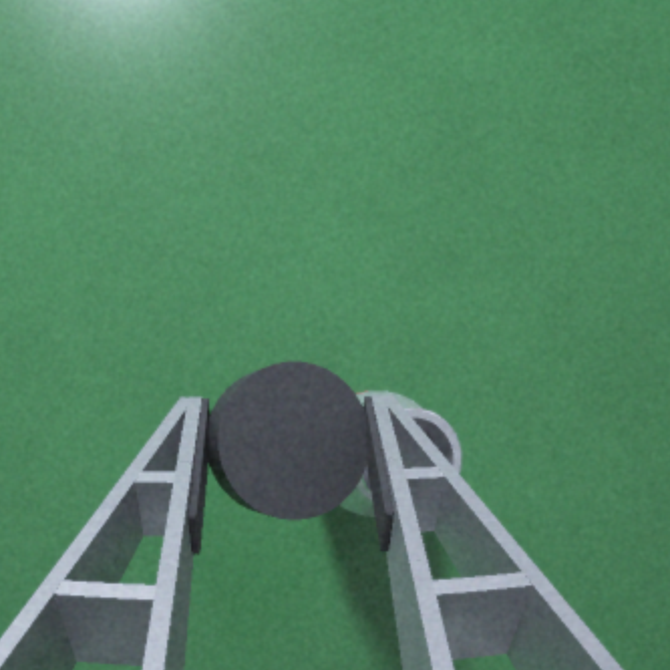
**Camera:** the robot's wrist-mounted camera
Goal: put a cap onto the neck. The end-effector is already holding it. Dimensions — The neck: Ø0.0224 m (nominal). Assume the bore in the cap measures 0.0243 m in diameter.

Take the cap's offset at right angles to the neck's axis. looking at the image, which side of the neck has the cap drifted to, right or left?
left

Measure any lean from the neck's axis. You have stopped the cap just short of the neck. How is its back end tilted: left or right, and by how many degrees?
Right, 15°

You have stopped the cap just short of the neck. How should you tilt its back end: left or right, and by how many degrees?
Left, 15°

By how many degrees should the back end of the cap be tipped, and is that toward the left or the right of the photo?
15°, toward the left.

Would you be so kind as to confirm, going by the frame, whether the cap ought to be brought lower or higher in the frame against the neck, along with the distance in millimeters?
Lower, 5 mm

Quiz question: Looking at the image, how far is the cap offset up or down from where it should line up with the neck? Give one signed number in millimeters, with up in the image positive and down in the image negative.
+5 mm
